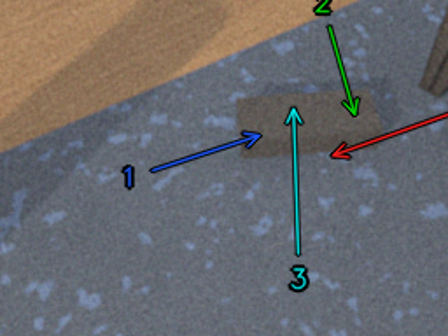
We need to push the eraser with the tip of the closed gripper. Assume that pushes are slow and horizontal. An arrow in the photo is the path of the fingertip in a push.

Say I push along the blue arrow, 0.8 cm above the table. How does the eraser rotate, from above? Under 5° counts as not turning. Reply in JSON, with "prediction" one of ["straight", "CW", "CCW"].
{"prediction": "straight"}
